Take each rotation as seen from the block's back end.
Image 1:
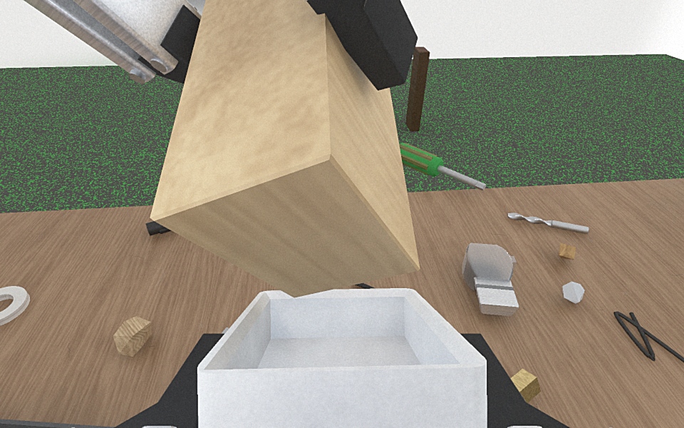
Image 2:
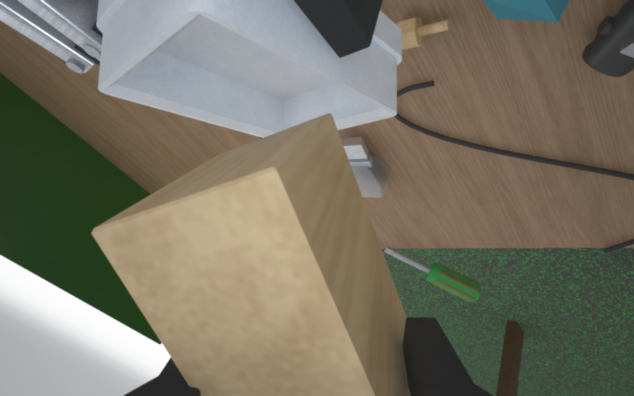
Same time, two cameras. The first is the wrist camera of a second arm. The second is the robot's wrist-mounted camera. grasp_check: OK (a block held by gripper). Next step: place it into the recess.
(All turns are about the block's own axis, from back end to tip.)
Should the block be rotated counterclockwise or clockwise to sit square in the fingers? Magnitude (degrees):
Clockwise, 11 deg
